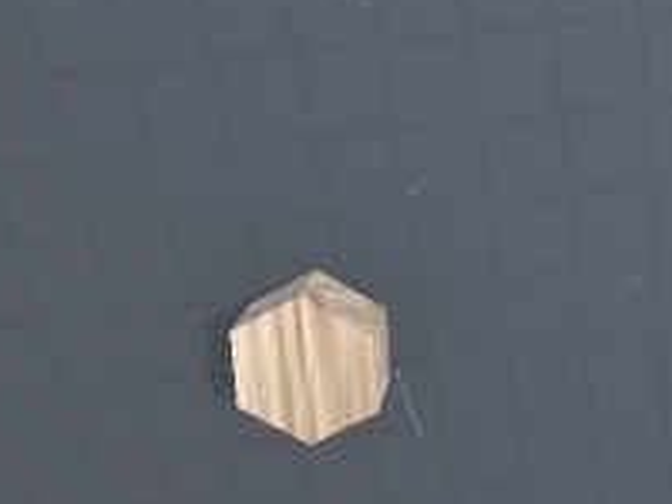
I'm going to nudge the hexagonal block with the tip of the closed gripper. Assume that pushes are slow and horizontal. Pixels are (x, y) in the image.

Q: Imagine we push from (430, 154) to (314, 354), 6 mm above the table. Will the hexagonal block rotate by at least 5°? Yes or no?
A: No
